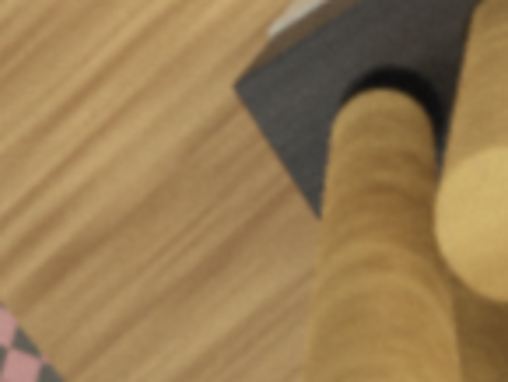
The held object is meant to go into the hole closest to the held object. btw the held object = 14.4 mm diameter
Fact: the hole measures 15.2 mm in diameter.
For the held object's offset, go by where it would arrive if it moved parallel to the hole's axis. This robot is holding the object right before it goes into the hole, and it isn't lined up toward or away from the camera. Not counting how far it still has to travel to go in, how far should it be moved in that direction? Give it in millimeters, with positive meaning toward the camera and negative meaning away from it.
+0.9 mm
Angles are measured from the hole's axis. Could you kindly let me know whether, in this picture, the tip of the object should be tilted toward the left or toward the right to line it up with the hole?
The tip should be tilted toward the right.
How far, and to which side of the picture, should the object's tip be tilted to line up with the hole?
8° to the right
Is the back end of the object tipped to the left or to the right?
right
